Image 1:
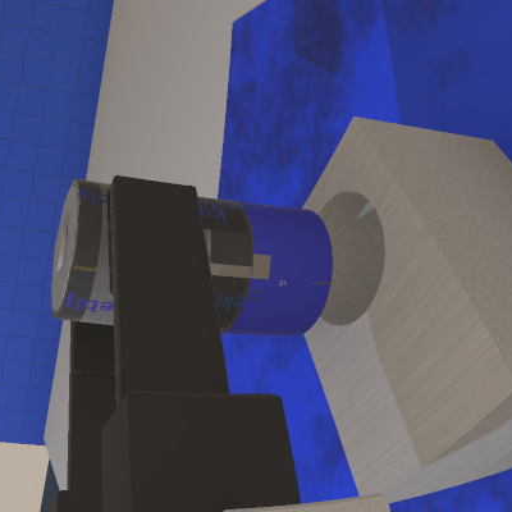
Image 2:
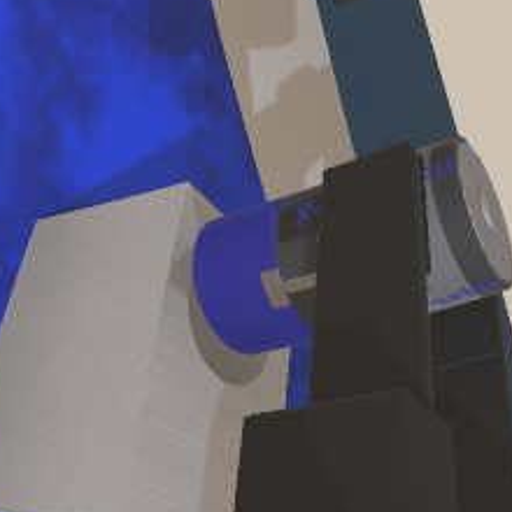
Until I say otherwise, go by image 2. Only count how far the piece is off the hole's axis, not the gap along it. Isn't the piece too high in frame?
Yes
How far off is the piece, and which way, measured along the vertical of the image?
7 mm toward the top
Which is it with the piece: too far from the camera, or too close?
Too close to the camera, 6 mm.
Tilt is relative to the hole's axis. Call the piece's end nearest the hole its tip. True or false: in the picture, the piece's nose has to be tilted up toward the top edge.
True
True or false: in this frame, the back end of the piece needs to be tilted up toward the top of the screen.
False
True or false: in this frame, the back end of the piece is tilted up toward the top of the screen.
True
